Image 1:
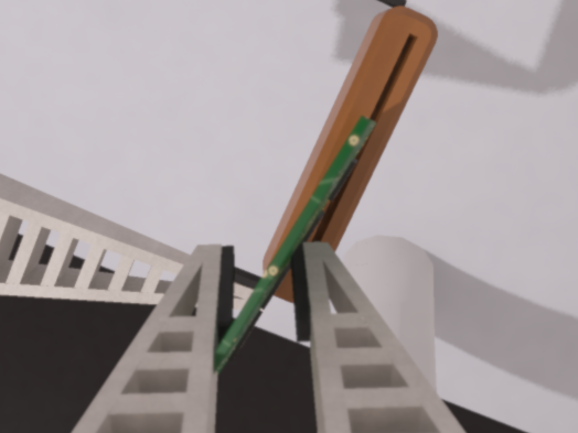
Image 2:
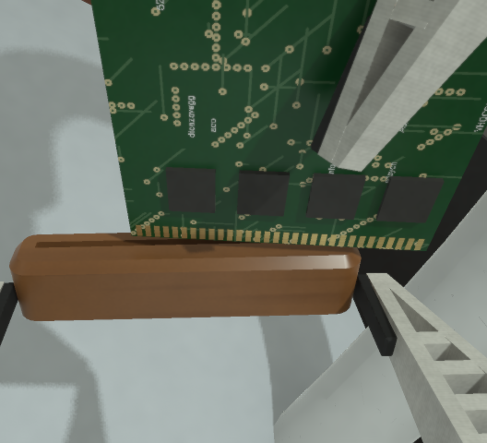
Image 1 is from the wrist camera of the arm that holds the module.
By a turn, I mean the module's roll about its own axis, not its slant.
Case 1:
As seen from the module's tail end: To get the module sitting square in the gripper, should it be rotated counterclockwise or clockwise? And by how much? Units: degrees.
Counterclockwise, 32.1 deg
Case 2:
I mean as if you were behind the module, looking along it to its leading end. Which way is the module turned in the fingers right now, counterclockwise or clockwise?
Clockwise
